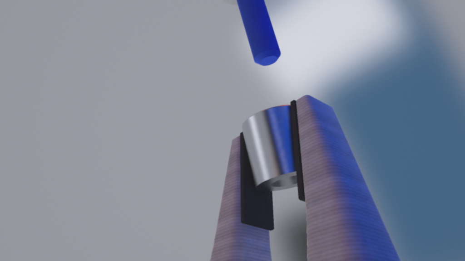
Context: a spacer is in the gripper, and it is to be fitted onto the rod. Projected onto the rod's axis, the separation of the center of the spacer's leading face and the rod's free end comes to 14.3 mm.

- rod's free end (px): (268, 61)
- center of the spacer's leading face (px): (274, 119)
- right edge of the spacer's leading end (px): (307, 110)
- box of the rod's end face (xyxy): [259, 55, 277, 65]
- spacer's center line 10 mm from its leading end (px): (286, 166)
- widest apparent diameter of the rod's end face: 19 px
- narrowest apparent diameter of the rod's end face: 8 px
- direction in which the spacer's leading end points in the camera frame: [-0.20, -0.92, 0.35]
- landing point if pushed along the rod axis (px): (256, 58)
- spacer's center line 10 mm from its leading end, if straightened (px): (288, 166)
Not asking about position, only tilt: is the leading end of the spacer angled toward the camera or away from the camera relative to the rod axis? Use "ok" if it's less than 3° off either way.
ok
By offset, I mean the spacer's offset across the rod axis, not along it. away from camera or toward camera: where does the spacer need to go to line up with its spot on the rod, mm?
away from camera, 2.9 mm
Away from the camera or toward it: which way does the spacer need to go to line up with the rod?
away
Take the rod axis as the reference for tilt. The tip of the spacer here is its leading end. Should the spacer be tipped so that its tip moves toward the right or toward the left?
Its tip should move toward the left.
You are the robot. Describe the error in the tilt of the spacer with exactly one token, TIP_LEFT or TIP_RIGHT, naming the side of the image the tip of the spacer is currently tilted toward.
TIP_RIGHT
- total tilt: 2°
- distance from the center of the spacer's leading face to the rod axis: 3.7 mm
